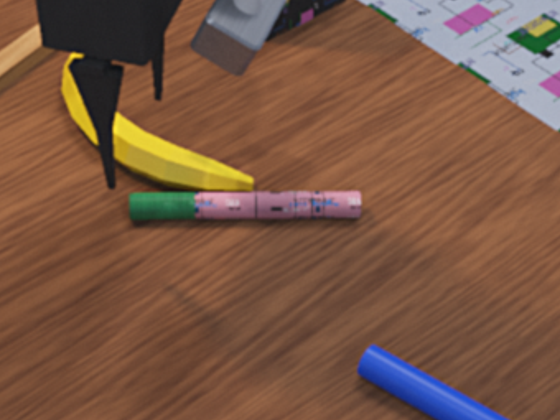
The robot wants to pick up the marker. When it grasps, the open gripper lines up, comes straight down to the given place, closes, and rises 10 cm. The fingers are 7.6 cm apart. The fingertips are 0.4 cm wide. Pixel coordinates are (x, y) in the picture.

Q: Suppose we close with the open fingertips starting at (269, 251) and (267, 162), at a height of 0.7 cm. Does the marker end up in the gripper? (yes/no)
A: yes
